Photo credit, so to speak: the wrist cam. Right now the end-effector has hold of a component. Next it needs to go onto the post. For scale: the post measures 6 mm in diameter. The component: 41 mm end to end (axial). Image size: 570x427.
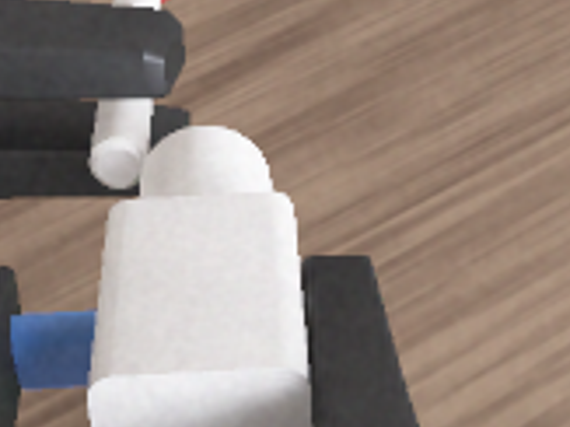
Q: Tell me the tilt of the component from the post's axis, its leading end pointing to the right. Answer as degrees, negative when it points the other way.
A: 0.0

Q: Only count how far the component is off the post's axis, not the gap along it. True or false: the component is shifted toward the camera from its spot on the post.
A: False

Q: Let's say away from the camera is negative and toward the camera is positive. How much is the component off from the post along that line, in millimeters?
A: -1.0 mm
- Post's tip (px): (118, 167)
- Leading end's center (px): (205, 181)
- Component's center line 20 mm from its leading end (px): (204, 293)
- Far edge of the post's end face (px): (117, 186)
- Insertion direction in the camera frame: [0.00, -0.61, 0.79]
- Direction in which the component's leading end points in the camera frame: [0.00, -0.61, 0.79]

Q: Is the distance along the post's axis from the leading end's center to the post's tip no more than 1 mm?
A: Yes
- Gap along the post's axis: 0.1 mm
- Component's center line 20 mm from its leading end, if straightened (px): (204, 293)
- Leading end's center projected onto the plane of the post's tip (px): (205, 181)
